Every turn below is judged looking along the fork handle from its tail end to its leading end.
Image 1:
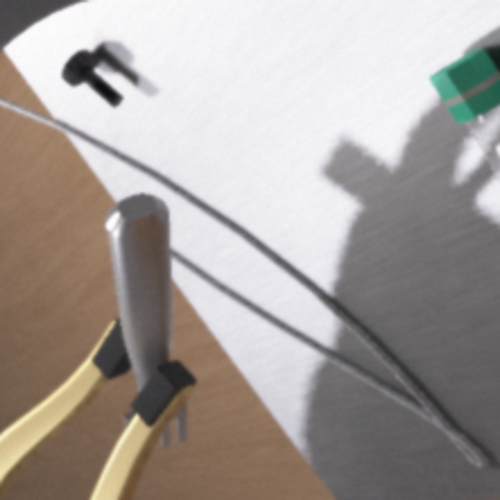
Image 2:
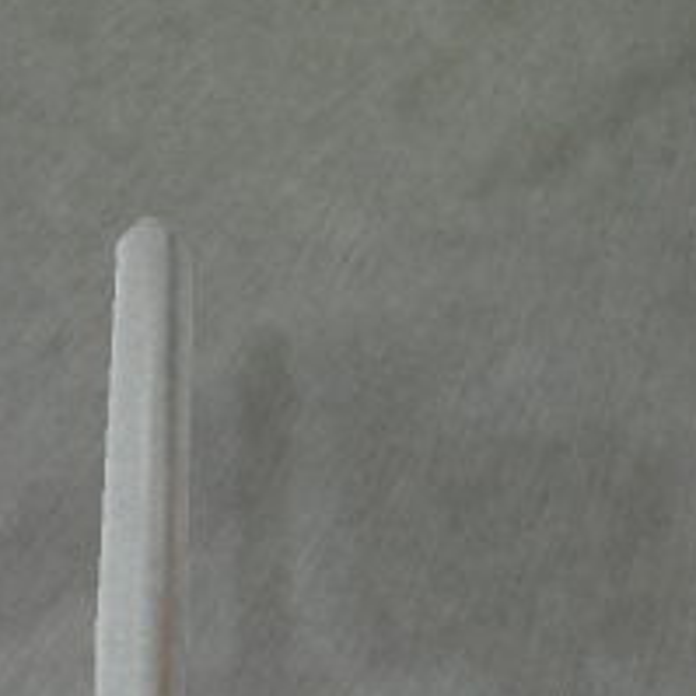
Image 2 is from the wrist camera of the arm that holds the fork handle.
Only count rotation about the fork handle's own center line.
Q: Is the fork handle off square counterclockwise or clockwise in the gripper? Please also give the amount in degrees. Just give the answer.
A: Counterclockwise, 22 degrees
